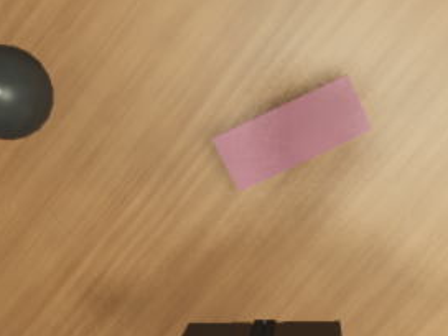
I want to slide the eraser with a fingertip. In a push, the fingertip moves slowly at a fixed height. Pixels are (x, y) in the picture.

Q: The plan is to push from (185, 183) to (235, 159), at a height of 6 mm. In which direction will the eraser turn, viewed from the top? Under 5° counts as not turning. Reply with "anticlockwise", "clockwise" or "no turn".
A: no turn
